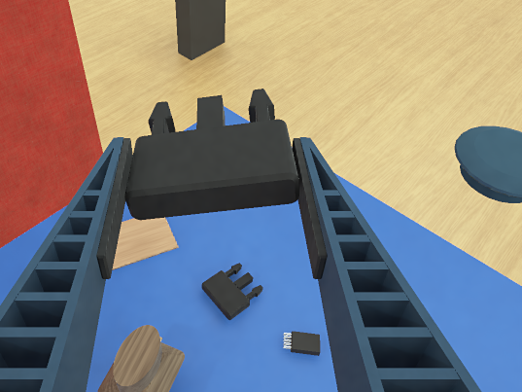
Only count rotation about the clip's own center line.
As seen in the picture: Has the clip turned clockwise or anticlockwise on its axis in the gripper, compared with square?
anticlockwise

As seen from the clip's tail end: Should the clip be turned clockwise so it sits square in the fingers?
yes

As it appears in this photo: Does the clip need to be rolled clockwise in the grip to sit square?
yes
